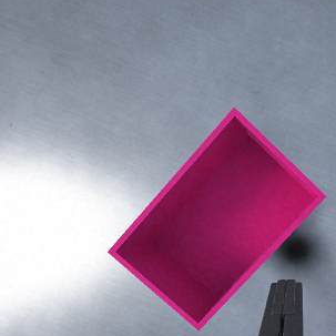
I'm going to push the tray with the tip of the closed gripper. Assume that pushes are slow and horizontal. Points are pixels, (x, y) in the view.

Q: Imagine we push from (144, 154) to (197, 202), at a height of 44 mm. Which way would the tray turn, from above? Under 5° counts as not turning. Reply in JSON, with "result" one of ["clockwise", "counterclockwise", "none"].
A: {"result": "none"}
